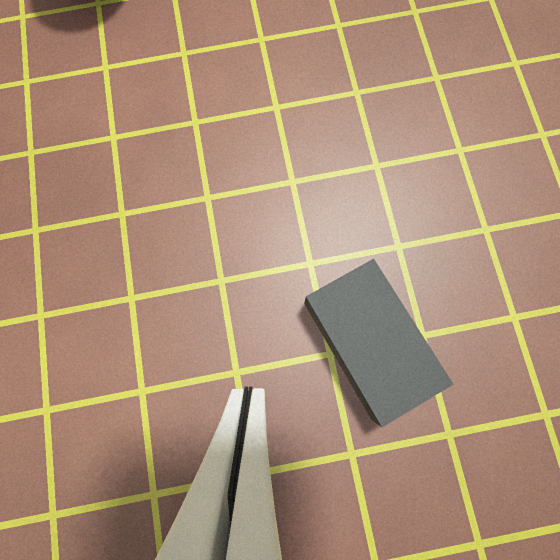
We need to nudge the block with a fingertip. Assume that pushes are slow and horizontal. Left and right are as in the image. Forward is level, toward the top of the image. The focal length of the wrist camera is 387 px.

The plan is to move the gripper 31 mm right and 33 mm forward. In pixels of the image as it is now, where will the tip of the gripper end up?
(364, 283)

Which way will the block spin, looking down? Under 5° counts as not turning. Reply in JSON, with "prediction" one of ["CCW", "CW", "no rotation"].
{"prediction": "CW"}
